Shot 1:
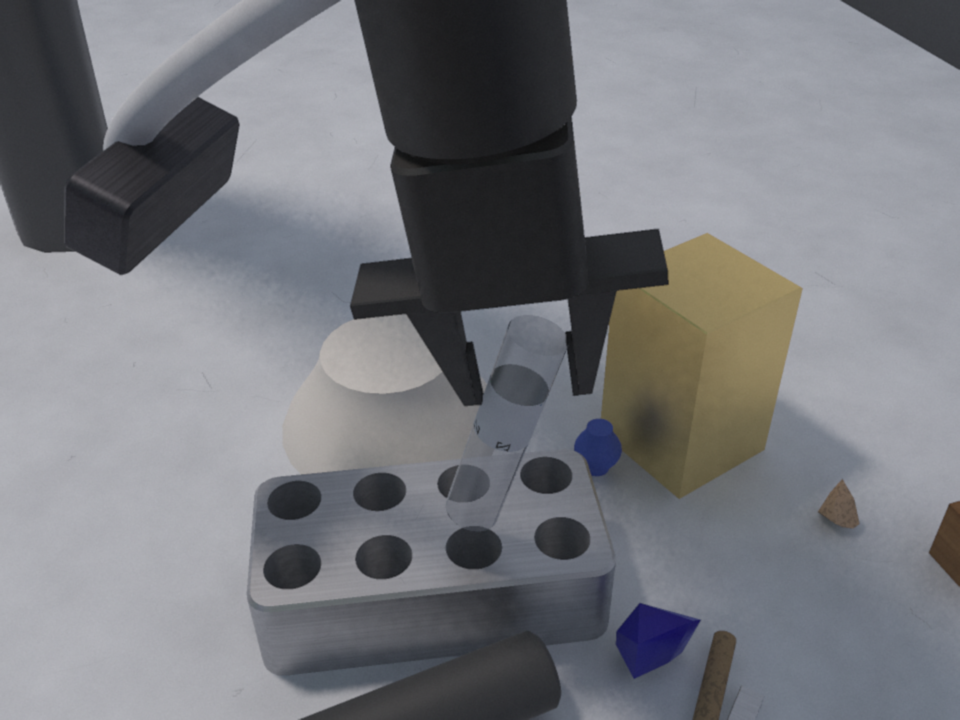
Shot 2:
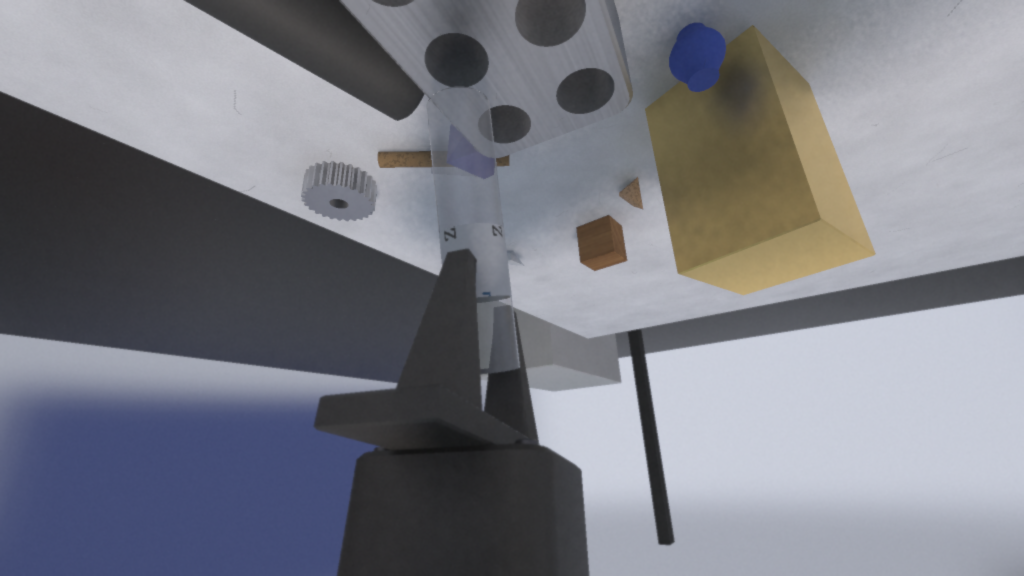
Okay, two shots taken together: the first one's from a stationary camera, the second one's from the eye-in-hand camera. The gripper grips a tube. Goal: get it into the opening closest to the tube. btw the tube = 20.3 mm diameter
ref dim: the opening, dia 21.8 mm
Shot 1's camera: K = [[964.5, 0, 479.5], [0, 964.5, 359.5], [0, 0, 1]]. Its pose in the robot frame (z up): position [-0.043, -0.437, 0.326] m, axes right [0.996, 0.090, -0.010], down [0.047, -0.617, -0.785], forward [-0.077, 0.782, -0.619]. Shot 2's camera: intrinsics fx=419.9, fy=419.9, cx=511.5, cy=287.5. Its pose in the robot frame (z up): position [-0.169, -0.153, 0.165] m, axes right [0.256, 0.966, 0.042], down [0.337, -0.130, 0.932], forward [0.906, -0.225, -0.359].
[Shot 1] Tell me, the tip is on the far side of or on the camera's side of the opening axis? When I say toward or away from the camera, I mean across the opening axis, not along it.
far side
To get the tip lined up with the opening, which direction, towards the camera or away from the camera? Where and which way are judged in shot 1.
towards
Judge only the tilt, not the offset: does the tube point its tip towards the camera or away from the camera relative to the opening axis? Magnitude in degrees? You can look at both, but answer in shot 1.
away, 1°
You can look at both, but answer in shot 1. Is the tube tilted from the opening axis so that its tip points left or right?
left
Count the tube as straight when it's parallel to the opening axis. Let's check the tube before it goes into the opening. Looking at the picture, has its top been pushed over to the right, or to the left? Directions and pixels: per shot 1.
Right
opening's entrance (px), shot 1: (473,547)
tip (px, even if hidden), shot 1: (471,511)
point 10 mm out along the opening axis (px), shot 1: (473,529)
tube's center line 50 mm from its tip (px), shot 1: (507,415)
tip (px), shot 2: (457,103)
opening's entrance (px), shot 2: (456,62)
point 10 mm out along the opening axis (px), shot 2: (456,84)
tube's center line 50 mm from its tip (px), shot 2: (474,254)
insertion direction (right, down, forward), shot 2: [-0.04, -0.93, 0.36]
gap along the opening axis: 0.0189 m
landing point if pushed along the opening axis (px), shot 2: (458,60)
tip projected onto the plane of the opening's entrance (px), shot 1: (472,545)
